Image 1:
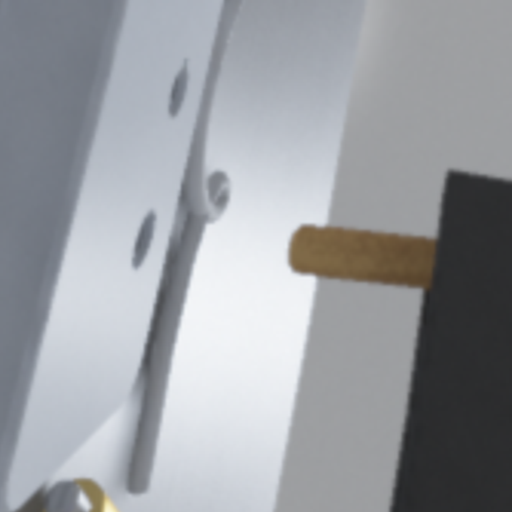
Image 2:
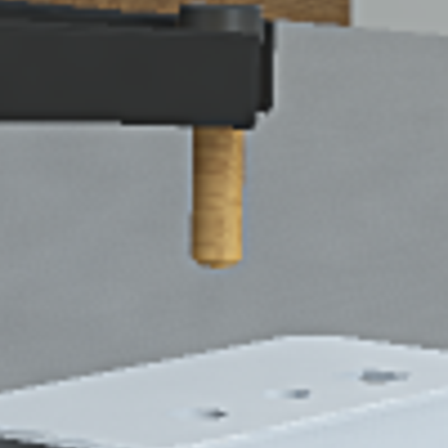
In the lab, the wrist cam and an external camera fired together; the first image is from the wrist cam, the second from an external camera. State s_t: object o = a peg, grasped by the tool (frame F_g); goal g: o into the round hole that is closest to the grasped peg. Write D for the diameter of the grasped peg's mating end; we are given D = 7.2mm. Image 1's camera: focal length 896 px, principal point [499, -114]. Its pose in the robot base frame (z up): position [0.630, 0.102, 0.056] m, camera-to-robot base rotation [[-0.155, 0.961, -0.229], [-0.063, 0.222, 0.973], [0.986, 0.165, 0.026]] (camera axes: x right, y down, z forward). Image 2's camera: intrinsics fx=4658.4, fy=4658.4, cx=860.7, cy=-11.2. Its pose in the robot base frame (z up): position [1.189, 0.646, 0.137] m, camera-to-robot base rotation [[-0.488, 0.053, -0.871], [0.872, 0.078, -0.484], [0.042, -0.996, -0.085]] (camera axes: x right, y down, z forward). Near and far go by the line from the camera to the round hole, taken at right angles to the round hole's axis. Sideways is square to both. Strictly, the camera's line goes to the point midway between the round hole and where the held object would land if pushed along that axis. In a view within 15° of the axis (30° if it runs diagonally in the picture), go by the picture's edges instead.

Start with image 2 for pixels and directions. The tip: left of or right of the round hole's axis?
right

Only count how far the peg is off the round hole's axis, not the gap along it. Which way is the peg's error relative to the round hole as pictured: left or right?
Right

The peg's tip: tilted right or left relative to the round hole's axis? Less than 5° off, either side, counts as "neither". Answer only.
neither

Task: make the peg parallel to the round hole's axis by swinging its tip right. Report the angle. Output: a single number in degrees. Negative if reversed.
-1

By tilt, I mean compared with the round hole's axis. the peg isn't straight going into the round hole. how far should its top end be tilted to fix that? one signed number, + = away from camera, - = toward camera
-4°

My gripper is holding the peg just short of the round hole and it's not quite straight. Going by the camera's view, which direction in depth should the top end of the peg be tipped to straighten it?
Toward the camera
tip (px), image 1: [290, 247]
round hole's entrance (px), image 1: [144, 239]
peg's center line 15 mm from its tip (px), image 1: [389, 258]
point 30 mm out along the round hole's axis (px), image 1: [344, 270]
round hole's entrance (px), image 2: [195, 413]
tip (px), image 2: [216, 266]
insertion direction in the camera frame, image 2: [-0.04, 1.00, 0.08]
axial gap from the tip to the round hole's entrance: 21.2 mm
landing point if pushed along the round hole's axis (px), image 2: [211, 413]
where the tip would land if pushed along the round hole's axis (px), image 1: [150, 225]
